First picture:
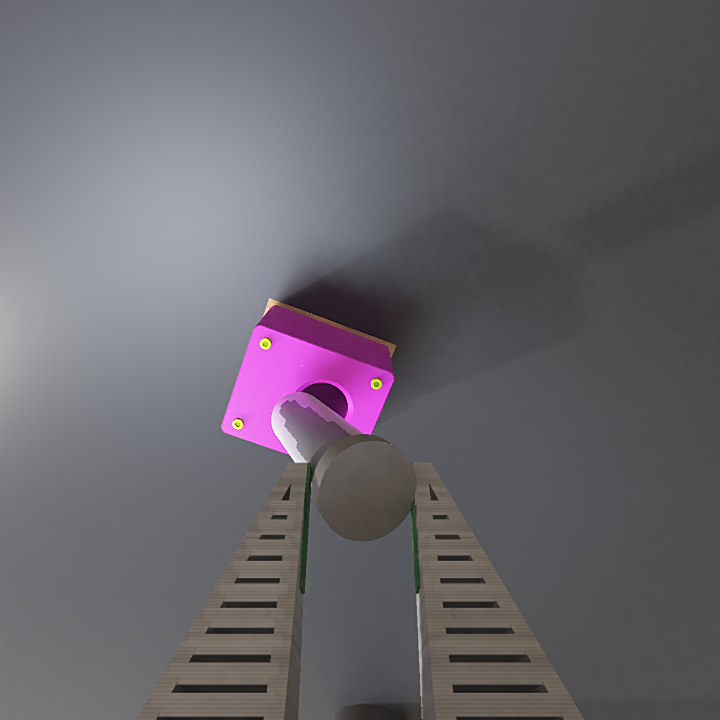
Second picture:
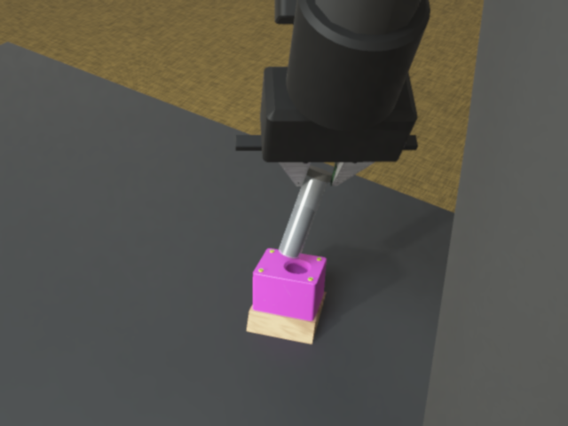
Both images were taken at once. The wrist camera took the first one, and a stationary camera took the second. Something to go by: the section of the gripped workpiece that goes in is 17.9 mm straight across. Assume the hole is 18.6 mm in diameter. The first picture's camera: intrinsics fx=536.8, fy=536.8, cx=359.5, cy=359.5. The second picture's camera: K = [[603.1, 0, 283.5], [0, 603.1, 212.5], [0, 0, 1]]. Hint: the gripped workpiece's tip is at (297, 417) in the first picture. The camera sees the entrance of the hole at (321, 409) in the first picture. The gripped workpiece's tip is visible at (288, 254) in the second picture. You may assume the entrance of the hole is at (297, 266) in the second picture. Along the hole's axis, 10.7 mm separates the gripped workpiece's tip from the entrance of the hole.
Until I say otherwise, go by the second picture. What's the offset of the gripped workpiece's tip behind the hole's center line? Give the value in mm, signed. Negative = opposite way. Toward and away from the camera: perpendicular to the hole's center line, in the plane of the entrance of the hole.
0.1

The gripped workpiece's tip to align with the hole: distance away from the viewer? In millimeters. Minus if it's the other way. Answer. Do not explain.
-0.1

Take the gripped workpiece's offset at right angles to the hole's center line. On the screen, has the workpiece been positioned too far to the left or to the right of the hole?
It has been positioned too far to the left.

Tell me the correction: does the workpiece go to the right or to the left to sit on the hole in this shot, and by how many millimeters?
To the right, 7.4 millimeters

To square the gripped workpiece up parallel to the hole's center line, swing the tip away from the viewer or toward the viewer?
away

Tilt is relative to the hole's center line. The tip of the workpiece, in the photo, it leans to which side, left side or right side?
left

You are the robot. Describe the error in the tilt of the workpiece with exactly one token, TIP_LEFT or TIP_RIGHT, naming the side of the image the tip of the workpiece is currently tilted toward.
TIP_LEFT
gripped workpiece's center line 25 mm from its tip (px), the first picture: (315, 436)
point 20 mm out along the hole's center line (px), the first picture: (317, 432)
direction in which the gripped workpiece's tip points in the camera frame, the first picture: [-0.31, -0.11, 0.94]
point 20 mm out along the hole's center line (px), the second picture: (298, 245)
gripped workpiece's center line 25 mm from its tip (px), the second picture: (299, 226)
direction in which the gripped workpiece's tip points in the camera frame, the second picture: [-0.33, 0.92, 0.23]
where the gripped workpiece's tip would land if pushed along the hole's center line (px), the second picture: (288, 266)
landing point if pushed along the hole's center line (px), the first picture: (300, 406)

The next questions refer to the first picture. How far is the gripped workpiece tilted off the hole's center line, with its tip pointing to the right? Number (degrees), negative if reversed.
-15

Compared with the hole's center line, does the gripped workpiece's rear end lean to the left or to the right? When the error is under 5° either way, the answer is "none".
right
